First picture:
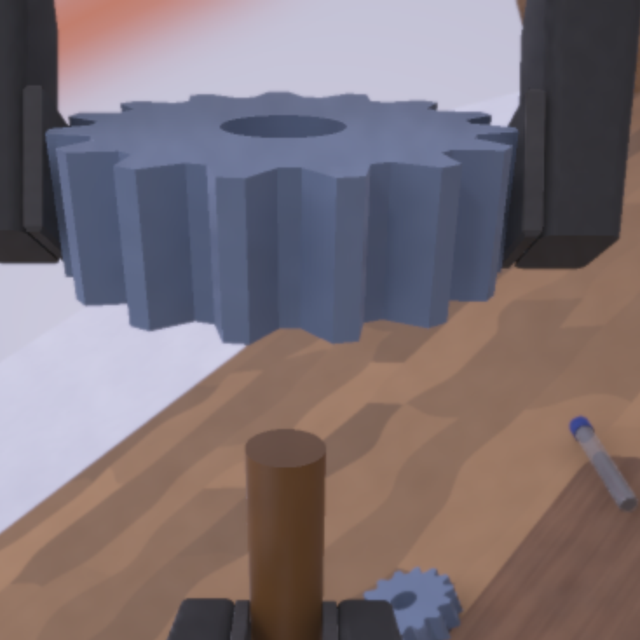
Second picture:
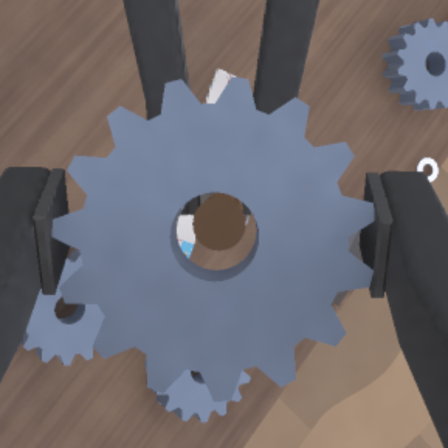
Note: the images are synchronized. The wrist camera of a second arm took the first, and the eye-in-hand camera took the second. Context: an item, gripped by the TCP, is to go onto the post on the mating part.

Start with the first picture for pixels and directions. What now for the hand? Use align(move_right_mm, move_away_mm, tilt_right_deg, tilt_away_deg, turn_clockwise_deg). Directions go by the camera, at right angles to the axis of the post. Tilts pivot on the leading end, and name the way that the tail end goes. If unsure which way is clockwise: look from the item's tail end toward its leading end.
align(0.0, 0.5, 0, 0, 0)
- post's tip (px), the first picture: [285, 447]
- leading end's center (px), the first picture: [284, 264]
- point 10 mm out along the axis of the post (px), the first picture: [284, 379]
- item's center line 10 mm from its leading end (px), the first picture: [283, 177]
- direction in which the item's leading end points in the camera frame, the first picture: [0.00, 0.84, 0.55]
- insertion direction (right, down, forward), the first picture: [0.00, 0.84, 0.55]
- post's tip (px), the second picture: [219, 224]
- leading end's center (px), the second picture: [216, 230]
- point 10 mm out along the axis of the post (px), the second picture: [218, 227]
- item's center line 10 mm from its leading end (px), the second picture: [215, 234]
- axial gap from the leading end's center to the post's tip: 25.1 mm
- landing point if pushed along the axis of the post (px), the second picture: [219, 221]
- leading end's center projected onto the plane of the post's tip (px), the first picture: [285, 449]
